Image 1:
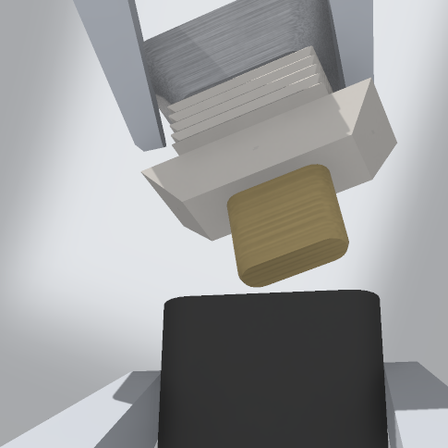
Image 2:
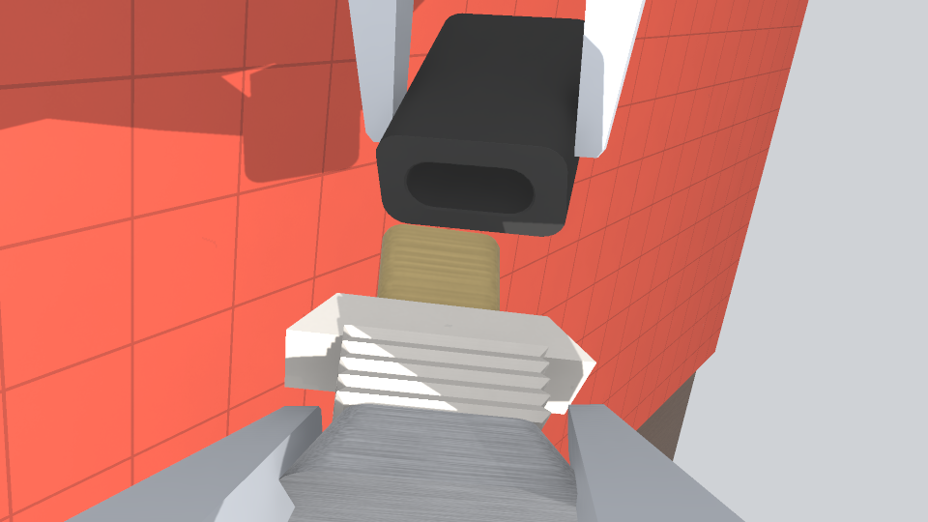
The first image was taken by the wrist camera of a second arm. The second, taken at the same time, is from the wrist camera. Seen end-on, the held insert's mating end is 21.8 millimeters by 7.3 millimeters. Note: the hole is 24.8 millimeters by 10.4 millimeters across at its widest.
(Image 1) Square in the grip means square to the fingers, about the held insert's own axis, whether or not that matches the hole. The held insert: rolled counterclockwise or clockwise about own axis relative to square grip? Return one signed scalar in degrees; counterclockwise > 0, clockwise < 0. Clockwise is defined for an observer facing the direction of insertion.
-13.5

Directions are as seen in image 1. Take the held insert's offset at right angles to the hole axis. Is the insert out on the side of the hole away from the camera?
Yes

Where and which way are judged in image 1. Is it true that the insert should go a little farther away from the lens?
No

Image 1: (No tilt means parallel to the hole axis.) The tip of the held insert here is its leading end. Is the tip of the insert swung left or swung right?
It's swung right.

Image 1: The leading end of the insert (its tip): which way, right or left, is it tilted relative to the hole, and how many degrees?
Right, 8.9°

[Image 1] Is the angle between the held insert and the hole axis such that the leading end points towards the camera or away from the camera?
towards

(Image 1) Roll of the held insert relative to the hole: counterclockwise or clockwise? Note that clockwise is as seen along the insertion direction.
clockwise

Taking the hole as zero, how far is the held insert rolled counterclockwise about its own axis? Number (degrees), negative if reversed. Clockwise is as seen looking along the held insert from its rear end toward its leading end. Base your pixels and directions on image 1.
-14.6

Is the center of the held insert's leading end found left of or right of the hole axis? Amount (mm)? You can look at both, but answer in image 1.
right, 3.2 mm

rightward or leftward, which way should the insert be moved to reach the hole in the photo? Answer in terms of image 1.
leftward
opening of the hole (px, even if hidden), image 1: (277, 313)
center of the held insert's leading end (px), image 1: (294, 263)
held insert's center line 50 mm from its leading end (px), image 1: (255, 87)
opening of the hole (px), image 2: (468, 189)
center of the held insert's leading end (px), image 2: (441, 240)
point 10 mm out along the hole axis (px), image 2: (457, 220)
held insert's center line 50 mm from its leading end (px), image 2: (430, 504)
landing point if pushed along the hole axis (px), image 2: (454, 205)
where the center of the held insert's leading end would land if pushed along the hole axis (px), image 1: (295, 320)
